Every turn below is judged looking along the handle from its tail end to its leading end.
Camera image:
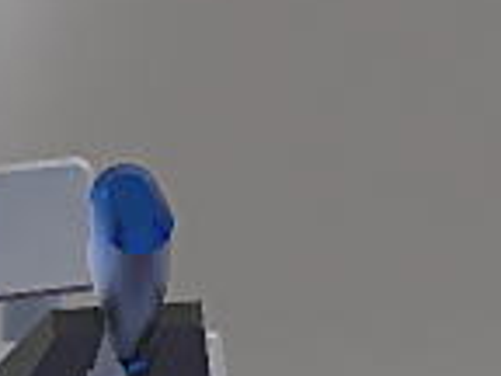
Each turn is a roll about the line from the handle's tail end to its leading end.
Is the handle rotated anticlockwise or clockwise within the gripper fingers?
Clockwise
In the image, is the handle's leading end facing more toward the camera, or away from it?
Toward
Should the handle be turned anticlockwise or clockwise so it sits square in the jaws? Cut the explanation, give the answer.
Anticlockwise
